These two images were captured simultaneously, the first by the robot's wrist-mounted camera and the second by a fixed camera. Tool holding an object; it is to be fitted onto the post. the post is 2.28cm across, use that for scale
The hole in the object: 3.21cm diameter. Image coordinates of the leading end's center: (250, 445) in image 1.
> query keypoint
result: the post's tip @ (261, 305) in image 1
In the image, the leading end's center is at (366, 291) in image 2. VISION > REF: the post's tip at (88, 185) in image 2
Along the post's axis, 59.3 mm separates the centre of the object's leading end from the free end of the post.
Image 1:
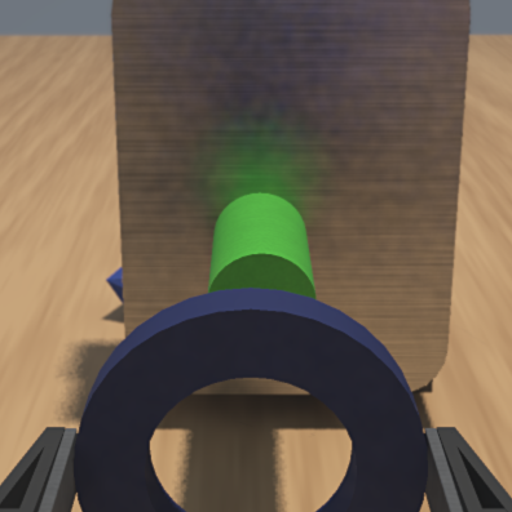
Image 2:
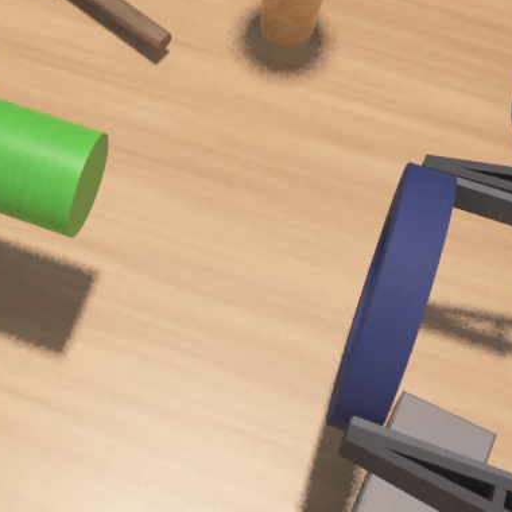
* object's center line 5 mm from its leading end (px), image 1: (250, 460)
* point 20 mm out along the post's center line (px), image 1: (262, 342)
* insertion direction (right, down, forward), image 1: [0.00, -0.36, 0.93]
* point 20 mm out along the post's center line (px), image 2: (180, 216)
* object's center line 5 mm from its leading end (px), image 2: (391, 300)
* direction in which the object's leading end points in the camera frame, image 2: [-0.93, -0.30, 0.21]
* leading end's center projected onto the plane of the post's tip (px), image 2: (85, 197)
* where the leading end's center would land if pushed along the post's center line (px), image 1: (250, 310)
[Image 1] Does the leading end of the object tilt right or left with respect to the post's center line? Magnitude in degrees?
0 deg
